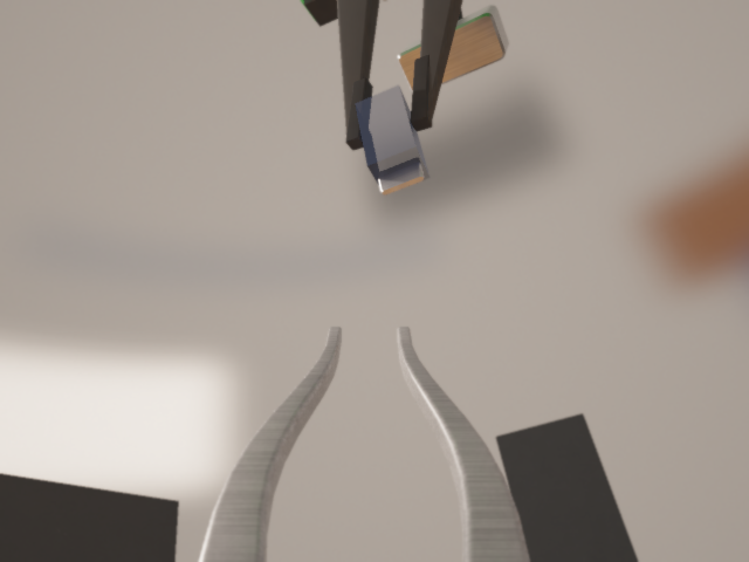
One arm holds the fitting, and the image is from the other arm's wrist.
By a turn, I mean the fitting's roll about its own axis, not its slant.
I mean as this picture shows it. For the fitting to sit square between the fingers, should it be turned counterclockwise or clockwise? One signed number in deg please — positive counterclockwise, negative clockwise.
+8
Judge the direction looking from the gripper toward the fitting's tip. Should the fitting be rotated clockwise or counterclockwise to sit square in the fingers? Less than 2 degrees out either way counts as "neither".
clockwise
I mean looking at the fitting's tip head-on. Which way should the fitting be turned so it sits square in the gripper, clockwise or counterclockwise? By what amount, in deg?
counterclockwise, 8 degrees
